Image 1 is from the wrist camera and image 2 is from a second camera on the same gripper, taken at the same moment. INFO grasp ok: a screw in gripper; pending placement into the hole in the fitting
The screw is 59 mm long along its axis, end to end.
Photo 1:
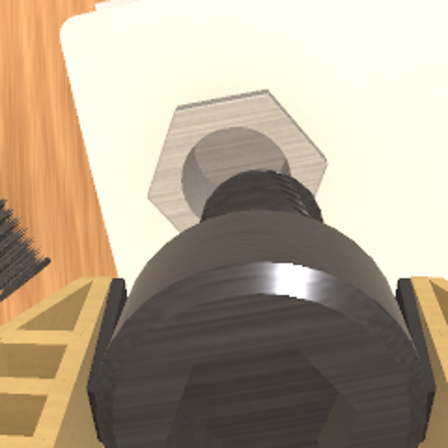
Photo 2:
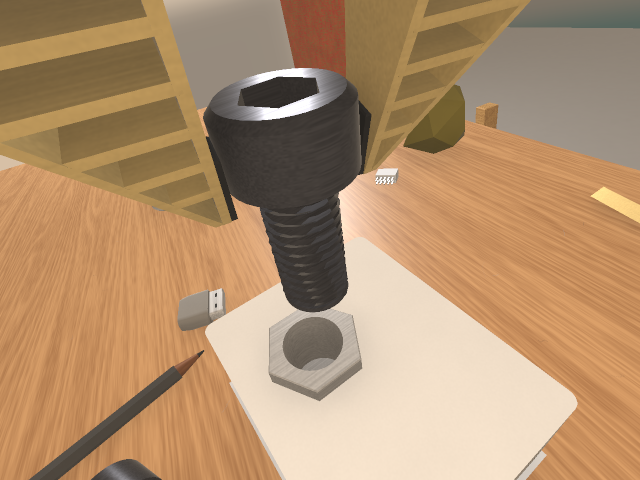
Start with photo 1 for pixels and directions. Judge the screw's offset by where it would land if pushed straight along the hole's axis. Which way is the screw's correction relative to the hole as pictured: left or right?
Left
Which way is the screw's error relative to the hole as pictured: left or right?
Right
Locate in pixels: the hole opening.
(236, 180)
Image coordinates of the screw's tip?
(261, 226)
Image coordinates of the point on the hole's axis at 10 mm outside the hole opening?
(234, 195)
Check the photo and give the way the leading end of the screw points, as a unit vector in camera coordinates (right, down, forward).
[0.00, -0.33, 0.94]
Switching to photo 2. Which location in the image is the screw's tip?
(316, 287)
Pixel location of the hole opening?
(312, 342)
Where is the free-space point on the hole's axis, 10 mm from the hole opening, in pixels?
(308, 325)
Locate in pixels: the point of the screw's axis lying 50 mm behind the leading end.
(286, 132)
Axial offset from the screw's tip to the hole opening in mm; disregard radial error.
26.6 mm
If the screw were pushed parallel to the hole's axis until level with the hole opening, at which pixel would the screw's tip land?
(325, 336)
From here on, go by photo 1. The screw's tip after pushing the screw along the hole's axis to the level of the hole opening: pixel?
(261, 182)
